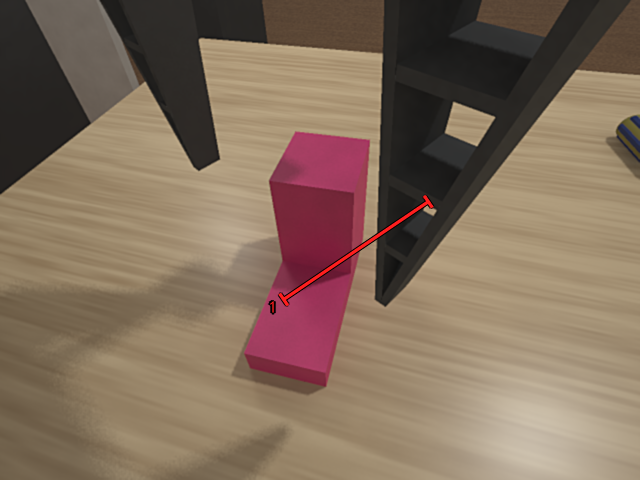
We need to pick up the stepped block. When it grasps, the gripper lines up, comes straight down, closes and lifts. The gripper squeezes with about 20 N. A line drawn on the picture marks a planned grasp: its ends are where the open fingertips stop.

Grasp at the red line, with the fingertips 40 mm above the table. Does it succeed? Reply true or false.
false
